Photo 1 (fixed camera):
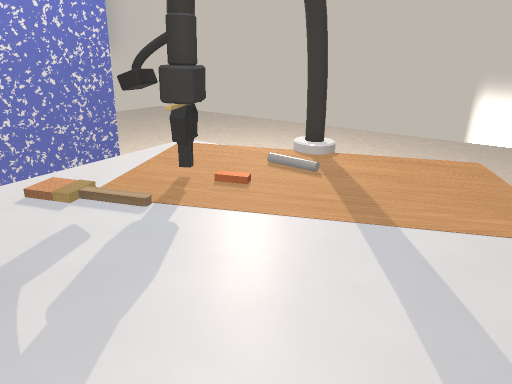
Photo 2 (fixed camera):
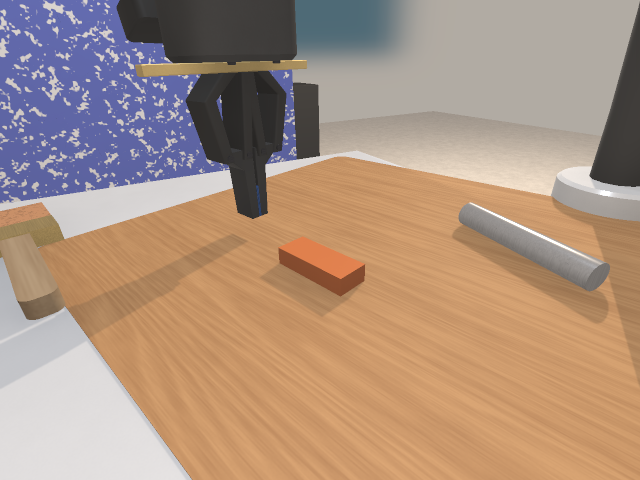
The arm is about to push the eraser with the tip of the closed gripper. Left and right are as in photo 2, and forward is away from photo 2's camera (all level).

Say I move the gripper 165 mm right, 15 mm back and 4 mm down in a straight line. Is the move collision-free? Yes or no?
No
